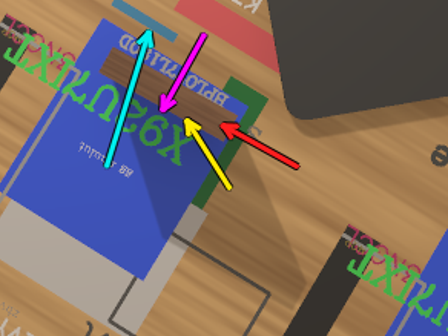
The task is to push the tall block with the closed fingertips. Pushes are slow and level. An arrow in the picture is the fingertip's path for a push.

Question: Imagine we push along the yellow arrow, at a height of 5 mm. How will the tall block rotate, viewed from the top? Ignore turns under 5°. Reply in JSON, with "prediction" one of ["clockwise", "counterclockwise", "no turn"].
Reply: {"prediction": "counterclockwise"}
